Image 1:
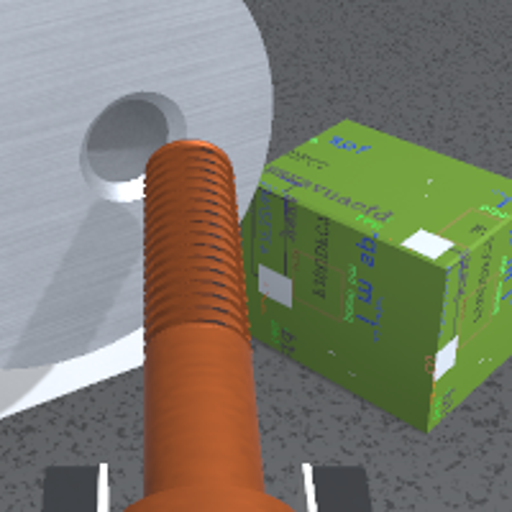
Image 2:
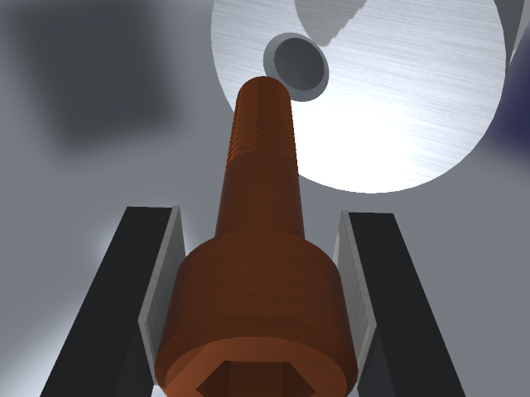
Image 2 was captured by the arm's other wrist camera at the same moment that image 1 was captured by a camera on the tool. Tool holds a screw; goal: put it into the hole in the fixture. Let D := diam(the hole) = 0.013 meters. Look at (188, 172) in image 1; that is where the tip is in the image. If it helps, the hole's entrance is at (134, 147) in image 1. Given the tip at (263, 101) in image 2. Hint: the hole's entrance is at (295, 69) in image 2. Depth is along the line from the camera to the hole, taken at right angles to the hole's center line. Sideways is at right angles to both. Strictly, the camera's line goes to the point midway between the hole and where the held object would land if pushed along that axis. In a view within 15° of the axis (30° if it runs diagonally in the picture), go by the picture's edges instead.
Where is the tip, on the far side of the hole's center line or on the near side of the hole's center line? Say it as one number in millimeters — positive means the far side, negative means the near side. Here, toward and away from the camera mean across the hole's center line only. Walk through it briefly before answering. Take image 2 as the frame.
Image 2: tip at (263, 101), hole at (295, 69)
Image 1: tip at (188, 172), hole at (134, 147)
Let g be the gap along the axis, d the offset away from image 2's camera, and s the offset to the right in image 2
s ≈ -0.1 mm
In image 2 it looks 9.5 mm out along the axis: 0.6 g + 0.8 d = 9.5
In image 1 it looks 7.4 mm out along the axis: 0.61 g - 0.2 d - 0.77 s = 7.4
Solving: g = 12.8 mm, d = 2.3 mm
Answer: +2.3

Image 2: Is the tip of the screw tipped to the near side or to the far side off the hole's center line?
far side
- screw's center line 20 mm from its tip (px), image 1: (194, 282)
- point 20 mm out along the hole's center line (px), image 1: (207, 212)
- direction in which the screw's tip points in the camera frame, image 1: [0.00, -0.65, 0.76]
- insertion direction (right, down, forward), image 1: [-0.46, -0.44, 0.77]
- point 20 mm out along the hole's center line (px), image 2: (252, 113)
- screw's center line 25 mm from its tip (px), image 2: (261, 161)
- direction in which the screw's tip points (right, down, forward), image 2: [0.01, -0.59, 0.80]
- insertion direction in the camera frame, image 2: [0.47, -0.64, 0.60]
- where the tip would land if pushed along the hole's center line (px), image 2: (289, 74)
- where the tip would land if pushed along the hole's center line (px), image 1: (143, 133)
